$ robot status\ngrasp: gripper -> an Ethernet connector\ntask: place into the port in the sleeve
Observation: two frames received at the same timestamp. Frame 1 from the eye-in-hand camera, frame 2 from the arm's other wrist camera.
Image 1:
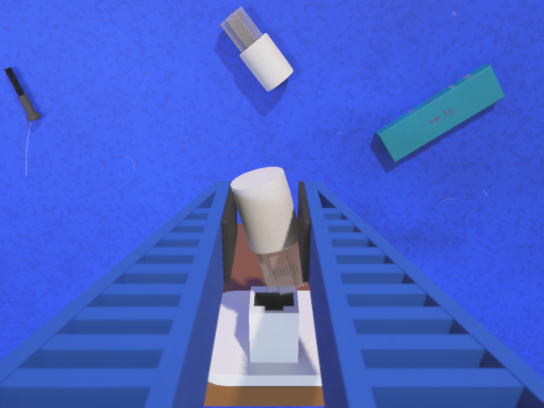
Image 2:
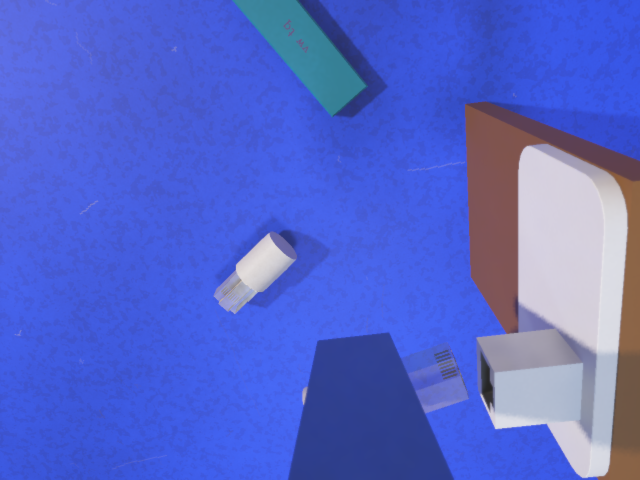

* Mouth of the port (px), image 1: (274, 299)
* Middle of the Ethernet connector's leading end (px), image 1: (287, 283)
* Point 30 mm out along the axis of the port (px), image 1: (274, 210)
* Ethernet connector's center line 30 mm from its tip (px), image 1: (262, 195)
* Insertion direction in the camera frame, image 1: [0.00, 0.92, 0.39]
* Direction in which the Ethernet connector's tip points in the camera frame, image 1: [0.25, 0.89, 0.39]
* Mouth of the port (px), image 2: (485, 381)
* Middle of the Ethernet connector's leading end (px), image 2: (458, 369)
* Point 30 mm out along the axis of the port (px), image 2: (355, 395)
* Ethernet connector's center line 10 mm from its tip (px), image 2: (416, 384)
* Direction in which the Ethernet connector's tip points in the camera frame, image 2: [0.93, -0.35, -0.12]
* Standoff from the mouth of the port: 6.0 mm
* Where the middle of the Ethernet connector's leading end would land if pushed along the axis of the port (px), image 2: (485, 366)
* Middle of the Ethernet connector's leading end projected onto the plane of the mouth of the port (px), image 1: (287, 299)
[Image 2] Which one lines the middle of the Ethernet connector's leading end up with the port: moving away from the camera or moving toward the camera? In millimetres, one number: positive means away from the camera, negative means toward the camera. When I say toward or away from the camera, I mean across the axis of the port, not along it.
2.6
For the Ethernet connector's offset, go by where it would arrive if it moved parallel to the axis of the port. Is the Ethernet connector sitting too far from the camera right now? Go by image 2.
No
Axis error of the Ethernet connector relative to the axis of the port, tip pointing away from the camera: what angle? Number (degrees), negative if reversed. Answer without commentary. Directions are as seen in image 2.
-8
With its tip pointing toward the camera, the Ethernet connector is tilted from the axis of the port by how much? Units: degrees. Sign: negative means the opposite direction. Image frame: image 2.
8
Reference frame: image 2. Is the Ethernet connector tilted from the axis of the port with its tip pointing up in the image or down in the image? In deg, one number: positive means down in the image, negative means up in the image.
-12
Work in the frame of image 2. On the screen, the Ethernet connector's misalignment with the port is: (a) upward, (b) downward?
(a) upward
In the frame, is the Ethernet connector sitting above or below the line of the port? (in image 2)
Above
